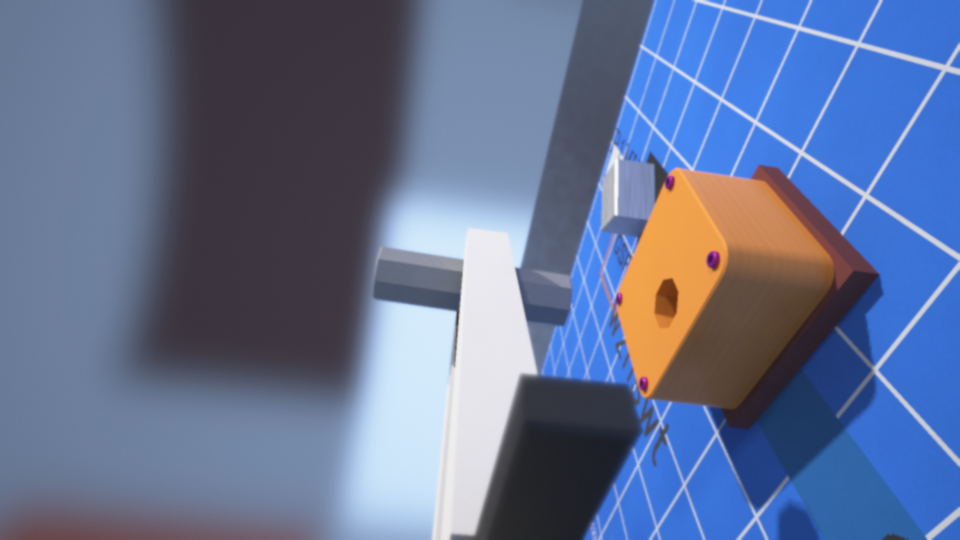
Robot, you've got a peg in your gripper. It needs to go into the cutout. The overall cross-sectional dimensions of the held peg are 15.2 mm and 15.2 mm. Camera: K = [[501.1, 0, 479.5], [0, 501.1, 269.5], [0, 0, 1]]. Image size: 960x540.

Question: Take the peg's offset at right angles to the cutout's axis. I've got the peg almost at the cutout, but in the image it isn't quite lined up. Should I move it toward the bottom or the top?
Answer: top
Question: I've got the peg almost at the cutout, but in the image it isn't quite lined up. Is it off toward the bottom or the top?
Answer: bottom
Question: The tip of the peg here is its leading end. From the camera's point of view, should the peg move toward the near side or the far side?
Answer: Toward the far side.
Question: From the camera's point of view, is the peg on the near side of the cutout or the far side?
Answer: The near side.
